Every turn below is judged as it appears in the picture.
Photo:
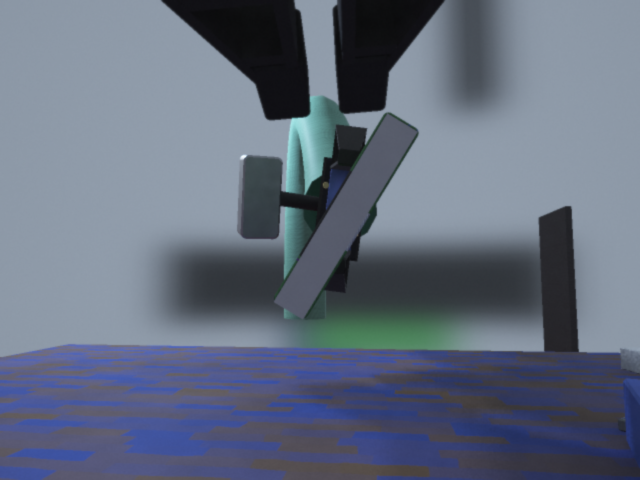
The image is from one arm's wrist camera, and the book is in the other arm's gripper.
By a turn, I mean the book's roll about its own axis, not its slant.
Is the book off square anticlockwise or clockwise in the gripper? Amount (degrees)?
24° clockwise
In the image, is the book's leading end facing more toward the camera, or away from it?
Toward
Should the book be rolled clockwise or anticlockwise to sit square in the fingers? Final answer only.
Anticlockwise
